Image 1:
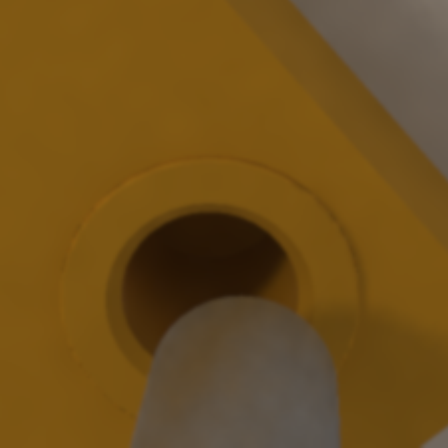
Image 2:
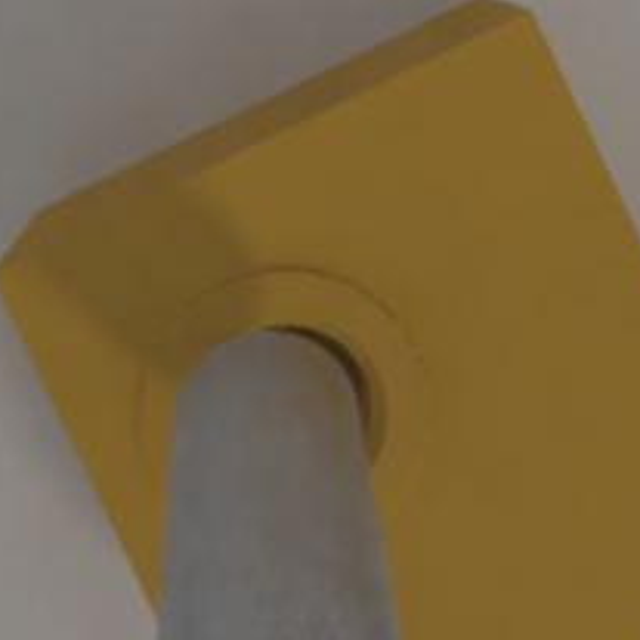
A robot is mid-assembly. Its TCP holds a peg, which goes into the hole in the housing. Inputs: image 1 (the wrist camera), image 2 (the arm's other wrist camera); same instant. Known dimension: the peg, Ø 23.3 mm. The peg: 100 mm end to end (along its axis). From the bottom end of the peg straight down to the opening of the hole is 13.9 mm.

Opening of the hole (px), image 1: (209, 301)
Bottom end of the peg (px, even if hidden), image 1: (243, 382)
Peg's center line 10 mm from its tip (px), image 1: (240, 413)
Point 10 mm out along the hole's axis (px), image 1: (209, 336)
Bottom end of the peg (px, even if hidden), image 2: (265, 411)
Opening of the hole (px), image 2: (286, 416)
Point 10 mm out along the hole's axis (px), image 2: (288, 441)
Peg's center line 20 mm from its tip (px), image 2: (270, 492)
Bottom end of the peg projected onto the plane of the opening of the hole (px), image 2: (265, 378)
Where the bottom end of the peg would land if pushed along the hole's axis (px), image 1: (241, 331)

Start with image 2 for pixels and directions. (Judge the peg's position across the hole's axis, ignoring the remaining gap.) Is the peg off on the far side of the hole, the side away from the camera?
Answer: No

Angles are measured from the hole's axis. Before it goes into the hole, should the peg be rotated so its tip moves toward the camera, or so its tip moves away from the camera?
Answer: It should be rotated so its tip moves away from the camera.

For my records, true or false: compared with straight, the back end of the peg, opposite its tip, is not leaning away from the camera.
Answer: False

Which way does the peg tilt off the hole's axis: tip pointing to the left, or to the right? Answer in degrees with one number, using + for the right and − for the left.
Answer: -1

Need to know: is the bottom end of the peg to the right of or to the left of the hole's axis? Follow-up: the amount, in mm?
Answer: Left, 3 mm

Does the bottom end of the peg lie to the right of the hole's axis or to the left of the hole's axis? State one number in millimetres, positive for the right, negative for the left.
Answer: -3
